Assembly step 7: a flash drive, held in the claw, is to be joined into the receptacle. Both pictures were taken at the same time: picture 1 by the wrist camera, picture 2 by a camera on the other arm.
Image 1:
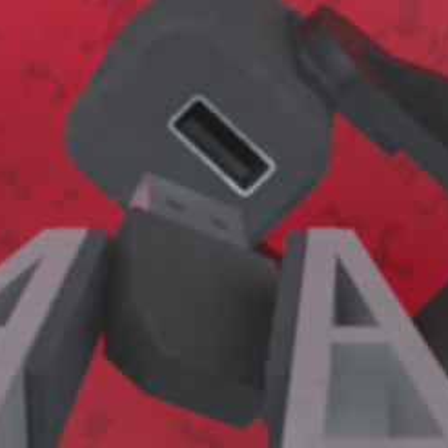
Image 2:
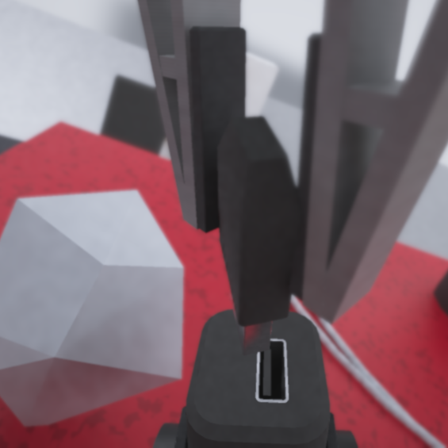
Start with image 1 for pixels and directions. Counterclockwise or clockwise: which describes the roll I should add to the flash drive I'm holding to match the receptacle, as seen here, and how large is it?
Clockwise, 17°.

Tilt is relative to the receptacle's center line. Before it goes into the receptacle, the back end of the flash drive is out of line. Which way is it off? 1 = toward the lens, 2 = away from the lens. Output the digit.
2

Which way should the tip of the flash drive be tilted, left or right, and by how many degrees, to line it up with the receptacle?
Right, 11 degrees

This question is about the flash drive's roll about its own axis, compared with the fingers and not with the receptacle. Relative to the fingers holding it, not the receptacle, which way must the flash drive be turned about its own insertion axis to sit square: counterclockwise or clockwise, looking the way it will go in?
Counterclockwise

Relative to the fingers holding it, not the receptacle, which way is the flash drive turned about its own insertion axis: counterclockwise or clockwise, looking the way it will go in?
Clockwise

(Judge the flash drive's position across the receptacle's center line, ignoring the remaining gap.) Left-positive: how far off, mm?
1.9 mm

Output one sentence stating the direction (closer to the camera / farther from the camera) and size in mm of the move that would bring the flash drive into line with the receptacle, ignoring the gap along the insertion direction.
Move it 4.2 mm closer to the camera.

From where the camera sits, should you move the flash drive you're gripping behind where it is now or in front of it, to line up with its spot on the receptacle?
In front
